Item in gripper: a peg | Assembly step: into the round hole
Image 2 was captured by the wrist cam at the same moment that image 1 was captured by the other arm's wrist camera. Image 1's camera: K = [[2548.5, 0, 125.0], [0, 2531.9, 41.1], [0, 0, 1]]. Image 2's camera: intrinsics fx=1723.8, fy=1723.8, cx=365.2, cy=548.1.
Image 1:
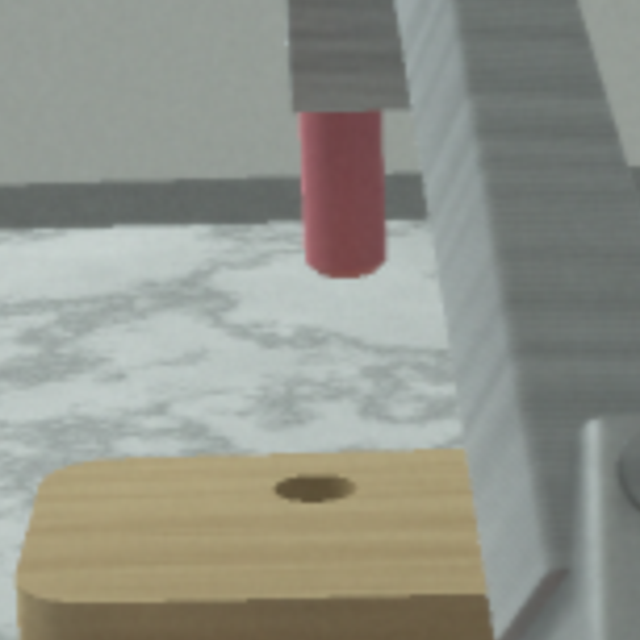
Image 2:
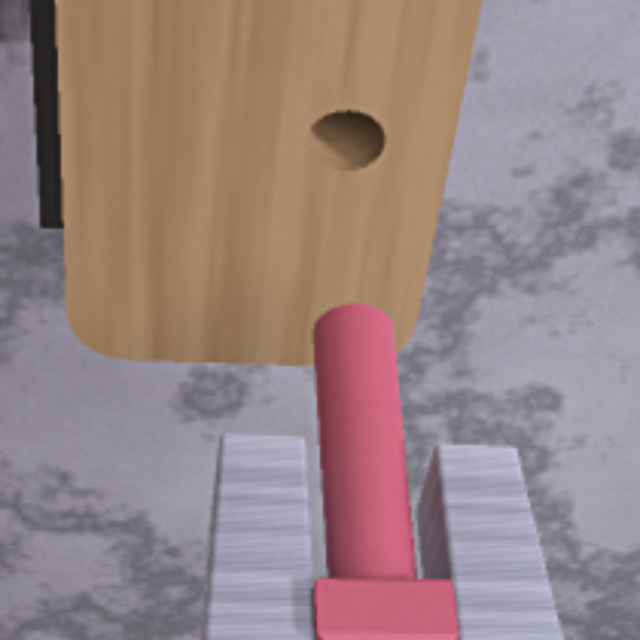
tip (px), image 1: (346, 271)
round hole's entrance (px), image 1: (315, 488)
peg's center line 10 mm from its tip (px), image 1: (342, 150)
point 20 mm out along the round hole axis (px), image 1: (306, 252)
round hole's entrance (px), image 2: (345, 141)
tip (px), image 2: (352, 323)
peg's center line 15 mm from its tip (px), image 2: (363, 467)
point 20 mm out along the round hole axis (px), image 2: (360, 311)
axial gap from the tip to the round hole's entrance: 18.3 mm
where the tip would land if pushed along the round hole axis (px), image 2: (340, 168)
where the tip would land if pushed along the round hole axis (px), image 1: (354, 488)
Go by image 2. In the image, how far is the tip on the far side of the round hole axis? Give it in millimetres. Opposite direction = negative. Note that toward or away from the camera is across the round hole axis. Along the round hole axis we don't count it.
3.1
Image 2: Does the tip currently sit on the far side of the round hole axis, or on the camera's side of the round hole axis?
far side
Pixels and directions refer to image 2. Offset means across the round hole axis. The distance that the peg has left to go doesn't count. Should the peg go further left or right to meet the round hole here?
right
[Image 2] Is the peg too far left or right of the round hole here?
left
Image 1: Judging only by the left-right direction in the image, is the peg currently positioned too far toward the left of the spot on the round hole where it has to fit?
No
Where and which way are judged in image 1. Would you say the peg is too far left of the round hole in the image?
No
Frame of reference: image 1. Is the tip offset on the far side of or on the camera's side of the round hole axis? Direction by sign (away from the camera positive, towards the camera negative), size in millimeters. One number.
-0.1
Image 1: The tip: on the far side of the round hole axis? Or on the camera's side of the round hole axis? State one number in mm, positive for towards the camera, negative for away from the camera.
0.1
